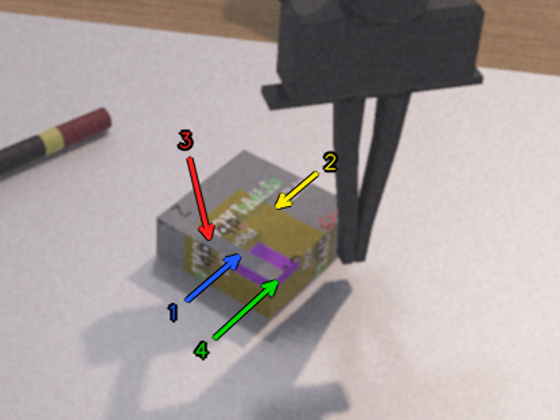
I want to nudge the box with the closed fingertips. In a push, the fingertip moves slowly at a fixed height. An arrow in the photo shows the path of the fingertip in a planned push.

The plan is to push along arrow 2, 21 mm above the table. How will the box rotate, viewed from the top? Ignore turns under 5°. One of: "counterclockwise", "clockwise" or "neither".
neither
